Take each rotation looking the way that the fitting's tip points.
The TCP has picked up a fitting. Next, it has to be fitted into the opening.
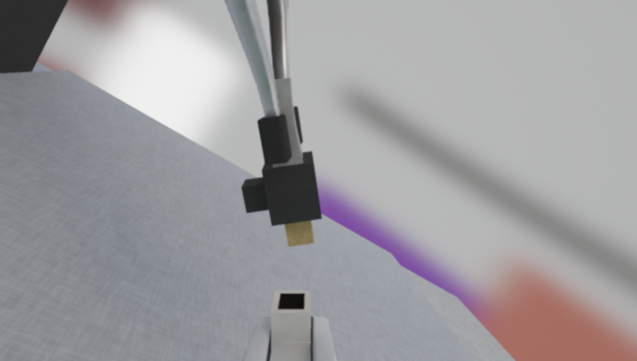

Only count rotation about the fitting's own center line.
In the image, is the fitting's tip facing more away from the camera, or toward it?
away
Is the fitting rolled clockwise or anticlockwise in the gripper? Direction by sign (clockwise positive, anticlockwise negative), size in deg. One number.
-9
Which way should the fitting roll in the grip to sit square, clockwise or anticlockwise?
clockwise
